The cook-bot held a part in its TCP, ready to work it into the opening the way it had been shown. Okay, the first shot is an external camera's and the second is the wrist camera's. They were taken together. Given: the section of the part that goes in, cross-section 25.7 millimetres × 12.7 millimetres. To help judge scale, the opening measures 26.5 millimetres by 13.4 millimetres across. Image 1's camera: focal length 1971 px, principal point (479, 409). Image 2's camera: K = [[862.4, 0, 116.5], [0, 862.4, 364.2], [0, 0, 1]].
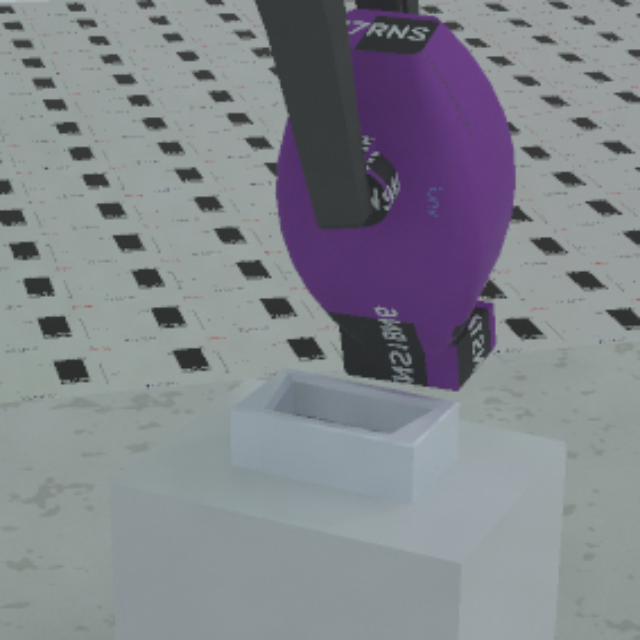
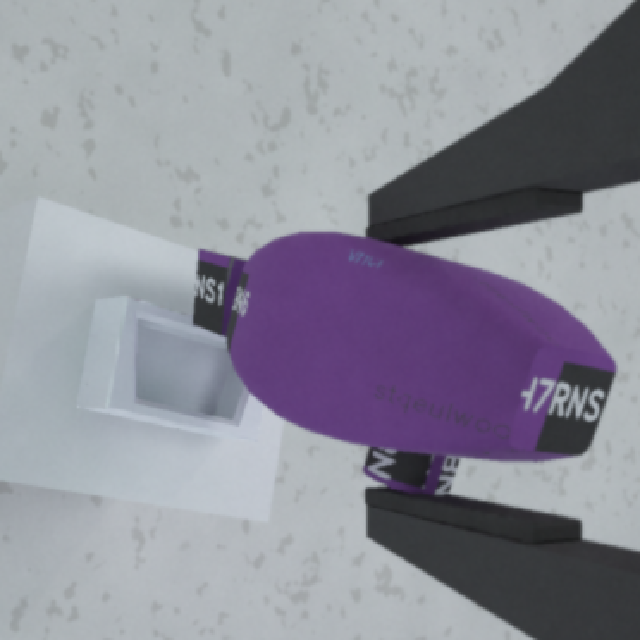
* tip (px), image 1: (414, 361)
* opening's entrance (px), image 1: (346, 404)
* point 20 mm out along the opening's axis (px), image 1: (347, 291)
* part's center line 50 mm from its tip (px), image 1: (390, 106)
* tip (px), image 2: (246, 296)
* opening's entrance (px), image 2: (195, 372)
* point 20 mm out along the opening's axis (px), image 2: (271, 372)
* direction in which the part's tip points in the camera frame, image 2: [-0.45, -0.26, 0.85]
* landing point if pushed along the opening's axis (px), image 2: (234, 298)
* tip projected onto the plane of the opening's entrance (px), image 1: (413, 378)
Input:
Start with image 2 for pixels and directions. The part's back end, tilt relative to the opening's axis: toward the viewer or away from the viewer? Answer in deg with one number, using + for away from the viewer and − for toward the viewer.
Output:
-3.9
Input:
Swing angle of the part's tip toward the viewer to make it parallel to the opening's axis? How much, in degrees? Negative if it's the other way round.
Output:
3.9
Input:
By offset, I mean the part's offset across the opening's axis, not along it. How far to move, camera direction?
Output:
9.6 mm toward the camera.
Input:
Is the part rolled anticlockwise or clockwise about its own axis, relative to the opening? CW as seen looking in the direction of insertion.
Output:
anticlockwise
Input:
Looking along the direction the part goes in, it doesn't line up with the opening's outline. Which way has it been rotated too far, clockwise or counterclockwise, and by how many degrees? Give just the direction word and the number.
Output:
counterclockwise 4.9
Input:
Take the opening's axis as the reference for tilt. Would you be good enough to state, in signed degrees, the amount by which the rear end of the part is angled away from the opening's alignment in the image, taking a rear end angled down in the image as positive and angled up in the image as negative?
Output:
+15.3°
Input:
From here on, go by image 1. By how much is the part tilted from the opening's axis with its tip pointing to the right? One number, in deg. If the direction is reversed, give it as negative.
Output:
5.8
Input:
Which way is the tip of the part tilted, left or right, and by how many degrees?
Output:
Right, 5.8 degrees
